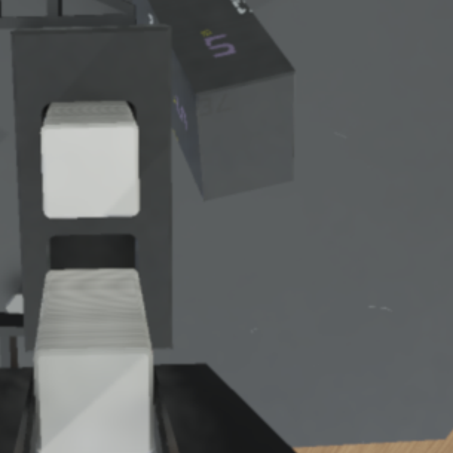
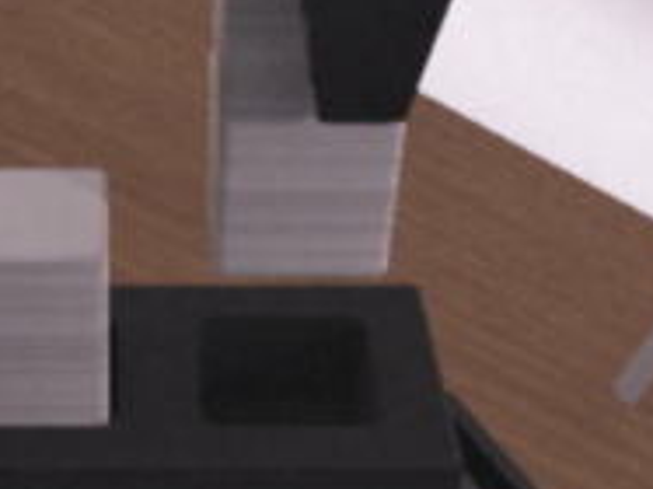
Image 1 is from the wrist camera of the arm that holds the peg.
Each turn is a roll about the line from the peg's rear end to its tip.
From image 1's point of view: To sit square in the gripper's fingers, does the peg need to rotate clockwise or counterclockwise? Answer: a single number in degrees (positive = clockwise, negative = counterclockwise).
0
